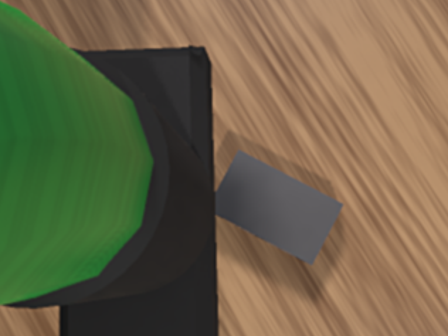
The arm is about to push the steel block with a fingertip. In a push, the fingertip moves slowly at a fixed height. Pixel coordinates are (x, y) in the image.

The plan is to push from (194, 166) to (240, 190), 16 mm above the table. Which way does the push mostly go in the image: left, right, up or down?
right

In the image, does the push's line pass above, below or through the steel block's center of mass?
Through it

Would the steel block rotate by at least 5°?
No.
